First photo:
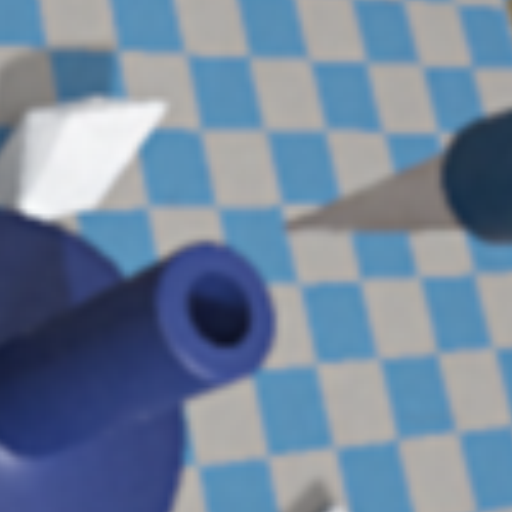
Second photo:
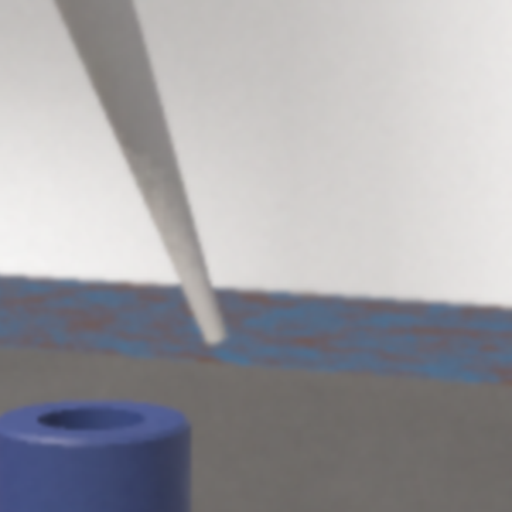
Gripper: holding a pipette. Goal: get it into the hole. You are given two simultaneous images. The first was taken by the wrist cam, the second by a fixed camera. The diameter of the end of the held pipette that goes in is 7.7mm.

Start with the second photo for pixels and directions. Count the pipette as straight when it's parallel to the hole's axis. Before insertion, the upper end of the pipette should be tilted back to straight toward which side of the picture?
Right
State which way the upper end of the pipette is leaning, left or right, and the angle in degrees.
Left, 19 degrees
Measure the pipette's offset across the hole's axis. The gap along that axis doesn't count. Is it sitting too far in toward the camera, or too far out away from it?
Too far out away from it
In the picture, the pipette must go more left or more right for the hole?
More left
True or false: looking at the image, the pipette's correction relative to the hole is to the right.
False
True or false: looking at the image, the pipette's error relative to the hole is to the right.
True
